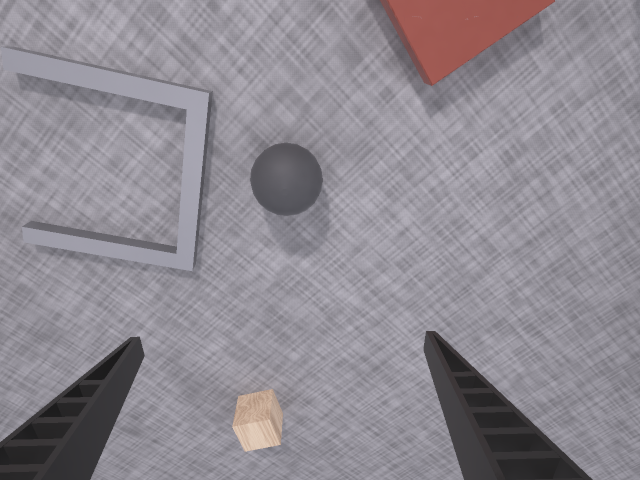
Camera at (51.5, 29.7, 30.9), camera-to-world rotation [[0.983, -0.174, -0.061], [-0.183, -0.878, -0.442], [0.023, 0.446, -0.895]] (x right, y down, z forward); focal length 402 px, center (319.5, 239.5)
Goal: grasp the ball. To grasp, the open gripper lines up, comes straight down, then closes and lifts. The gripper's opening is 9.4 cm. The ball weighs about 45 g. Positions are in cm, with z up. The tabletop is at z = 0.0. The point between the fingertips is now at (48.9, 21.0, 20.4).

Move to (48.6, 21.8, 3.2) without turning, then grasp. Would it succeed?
Yes

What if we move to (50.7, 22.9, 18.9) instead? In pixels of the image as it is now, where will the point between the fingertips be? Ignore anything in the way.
(325, 263)

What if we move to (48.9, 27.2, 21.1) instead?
(226, 172)

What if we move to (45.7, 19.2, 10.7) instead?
(246, 261)

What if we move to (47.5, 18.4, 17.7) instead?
(270, 352)
